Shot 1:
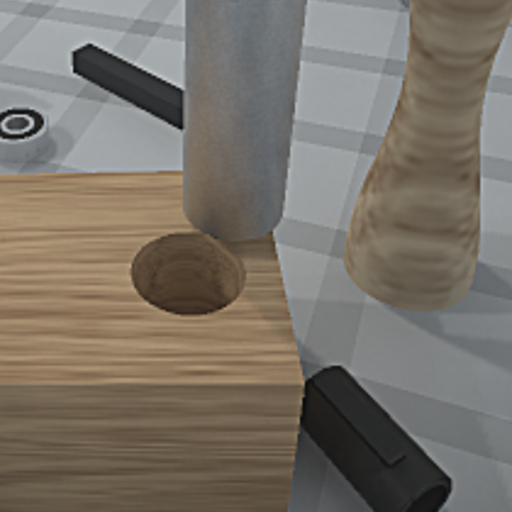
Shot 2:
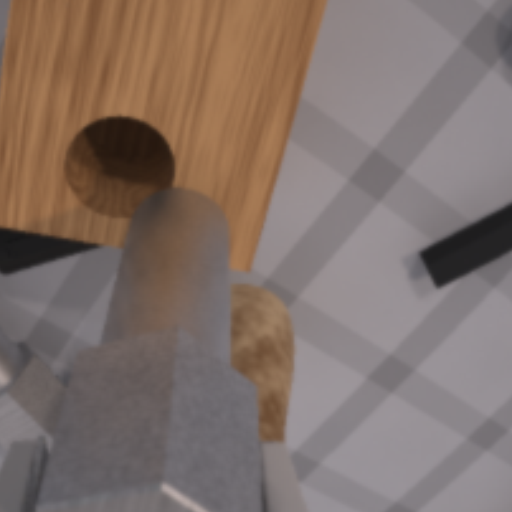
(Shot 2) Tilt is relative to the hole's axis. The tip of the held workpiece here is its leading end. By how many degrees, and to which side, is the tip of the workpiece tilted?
2° to the right

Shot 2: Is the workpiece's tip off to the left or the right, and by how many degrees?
The right, 2°

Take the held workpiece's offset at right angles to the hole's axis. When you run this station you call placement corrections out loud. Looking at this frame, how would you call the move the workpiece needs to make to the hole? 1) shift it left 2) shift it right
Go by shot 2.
1

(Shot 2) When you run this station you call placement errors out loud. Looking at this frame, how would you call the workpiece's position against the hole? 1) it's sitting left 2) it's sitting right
2

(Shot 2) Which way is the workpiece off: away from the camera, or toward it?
away

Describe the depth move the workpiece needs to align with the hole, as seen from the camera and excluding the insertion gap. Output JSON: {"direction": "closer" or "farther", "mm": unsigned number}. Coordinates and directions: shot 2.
{"direction": "closer", "mm": 11.1}
